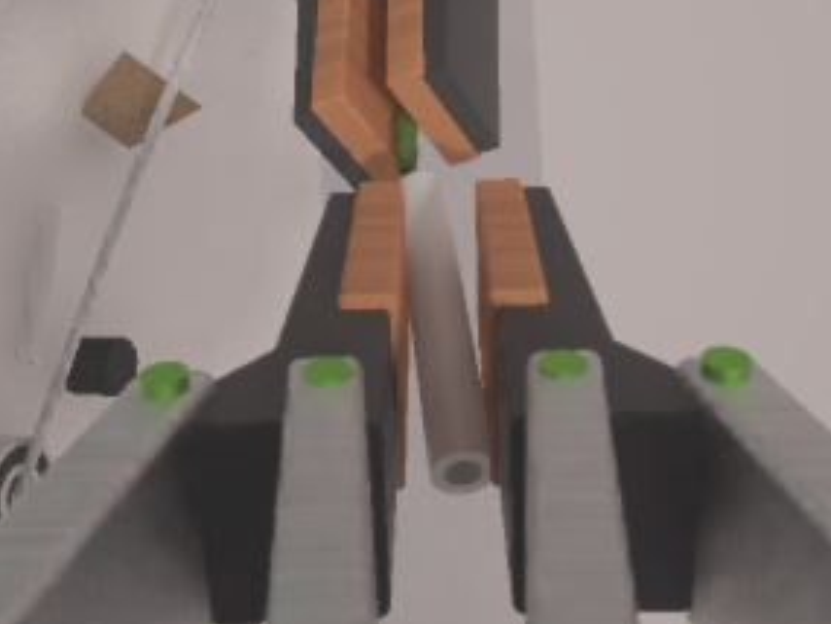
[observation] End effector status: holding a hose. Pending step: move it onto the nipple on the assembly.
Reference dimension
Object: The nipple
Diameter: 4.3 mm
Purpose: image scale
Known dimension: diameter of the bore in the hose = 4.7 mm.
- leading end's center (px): (419, 190)
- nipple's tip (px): (406, 171)
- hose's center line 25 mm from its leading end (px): (437, 303)
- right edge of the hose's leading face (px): (445, 189)
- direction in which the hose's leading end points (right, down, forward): [-0.11, -0.59, 0.80]
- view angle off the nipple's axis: 52 deg
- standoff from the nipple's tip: 12 mm
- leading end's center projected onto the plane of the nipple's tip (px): (419, 131)
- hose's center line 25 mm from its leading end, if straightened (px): (420, 332)
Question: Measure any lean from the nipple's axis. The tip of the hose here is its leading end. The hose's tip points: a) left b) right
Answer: a
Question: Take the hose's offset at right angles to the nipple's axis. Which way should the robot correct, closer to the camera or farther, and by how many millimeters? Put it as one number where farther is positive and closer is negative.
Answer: +11 mm
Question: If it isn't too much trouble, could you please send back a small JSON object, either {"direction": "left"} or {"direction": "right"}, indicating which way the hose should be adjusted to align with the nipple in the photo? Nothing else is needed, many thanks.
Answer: {"direction": "left"}
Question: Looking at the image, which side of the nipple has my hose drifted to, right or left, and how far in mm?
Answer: Right, 2 mm
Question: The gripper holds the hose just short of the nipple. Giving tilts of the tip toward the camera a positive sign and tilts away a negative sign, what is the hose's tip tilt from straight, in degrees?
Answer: -15°
